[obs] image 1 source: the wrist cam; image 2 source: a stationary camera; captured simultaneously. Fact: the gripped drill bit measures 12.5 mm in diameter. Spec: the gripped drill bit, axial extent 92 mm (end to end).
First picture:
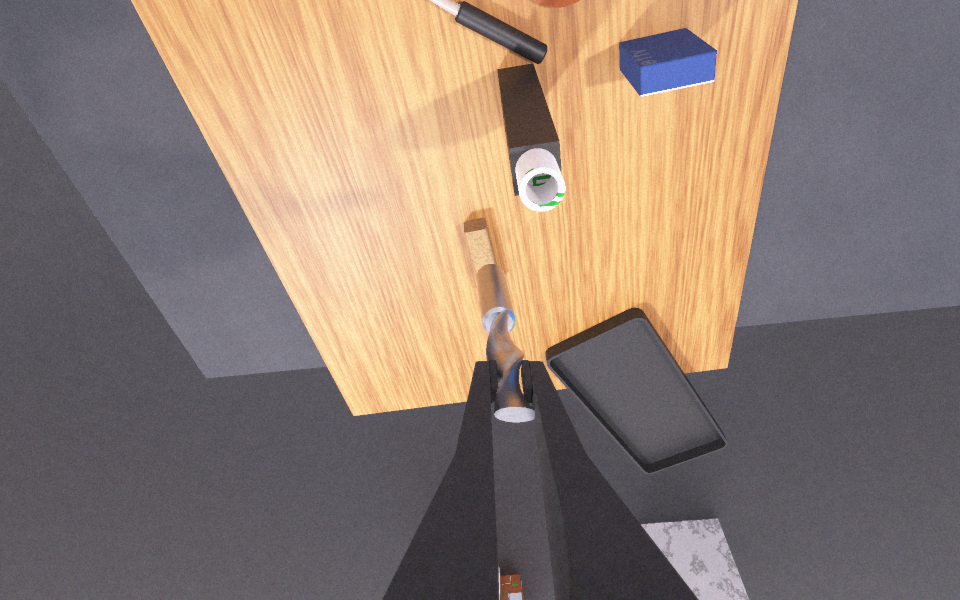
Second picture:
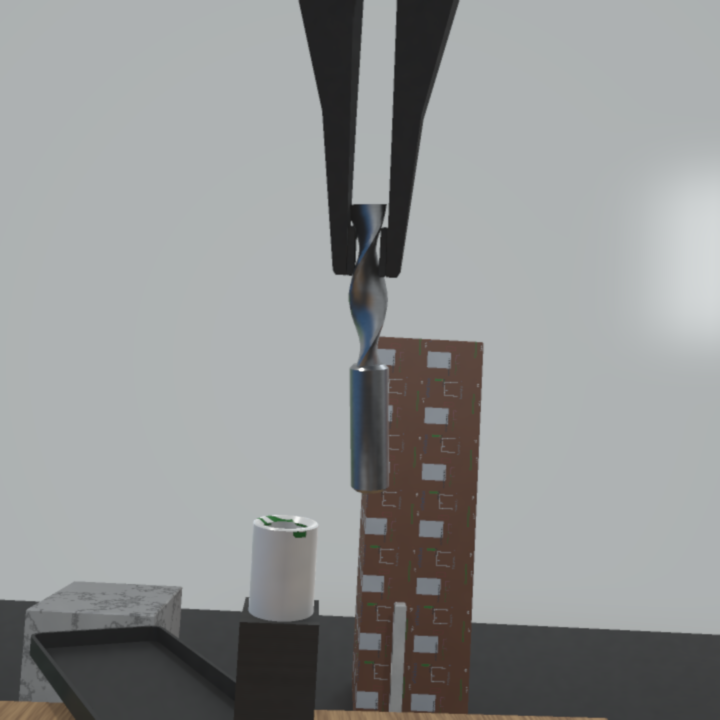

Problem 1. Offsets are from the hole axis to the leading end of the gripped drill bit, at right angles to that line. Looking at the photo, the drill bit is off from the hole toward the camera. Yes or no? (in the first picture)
No
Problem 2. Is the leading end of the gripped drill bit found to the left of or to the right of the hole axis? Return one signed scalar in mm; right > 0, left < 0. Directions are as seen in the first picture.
-26.2
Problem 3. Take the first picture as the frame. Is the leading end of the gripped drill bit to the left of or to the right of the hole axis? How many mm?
Left, 26.2 mm
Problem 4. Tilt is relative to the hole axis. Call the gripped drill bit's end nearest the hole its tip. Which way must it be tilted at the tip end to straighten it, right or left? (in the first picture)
right
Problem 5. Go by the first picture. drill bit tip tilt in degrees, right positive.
-4
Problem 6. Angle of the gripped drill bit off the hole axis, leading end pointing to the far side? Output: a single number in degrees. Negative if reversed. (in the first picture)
4
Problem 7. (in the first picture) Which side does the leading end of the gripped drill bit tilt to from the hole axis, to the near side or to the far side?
Far side
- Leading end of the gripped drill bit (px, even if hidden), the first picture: (490, 275)
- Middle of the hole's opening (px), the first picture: (542, 190)
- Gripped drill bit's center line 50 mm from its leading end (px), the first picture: (501, 336)
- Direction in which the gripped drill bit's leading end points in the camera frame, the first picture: [-0.06, -0.47, 0.88]
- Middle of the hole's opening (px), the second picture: (286, 522)
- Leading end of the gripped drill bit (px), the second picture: (369, 489)
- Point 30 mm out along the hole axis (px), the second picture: (291, 418)
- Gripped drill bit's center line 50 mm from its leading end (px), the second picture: (368, 336)
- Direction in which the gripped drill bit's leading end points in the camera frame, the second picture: [0.01, 0.99, 0.13]
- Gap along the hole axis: 4.2 mm
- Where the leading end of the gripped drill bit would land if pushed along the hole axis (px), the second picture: (369, 502)
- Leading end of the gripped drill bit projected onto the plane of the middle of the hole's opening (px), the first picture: (490, 271)
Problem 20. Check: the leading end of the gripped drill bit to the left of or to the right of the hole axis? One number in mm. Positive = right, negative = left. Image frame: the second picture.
25.0
